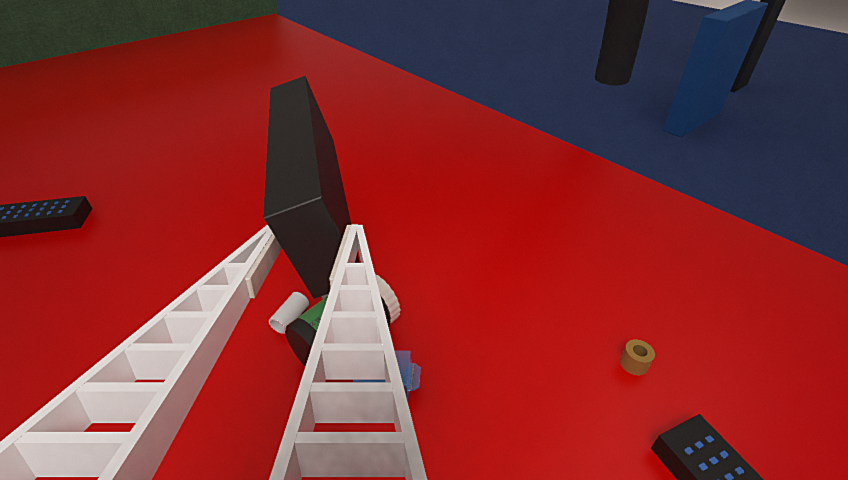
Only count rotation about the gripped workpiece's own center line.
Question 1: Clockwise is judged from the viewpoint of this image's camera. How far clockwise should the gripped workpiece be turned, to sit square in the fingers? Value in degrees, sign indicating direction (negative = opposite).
15
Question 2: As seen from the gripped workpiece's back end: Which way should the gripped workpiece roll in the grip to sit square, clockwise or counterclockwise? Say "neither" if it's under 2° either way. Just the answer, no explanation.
clockwise
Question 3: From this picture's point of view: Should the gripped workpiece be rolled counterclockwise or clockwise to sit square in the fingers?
clockwise
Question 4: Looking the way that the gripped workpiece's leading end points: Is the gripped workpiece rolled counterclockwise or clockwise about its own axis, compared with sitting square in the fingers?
counterclockwise
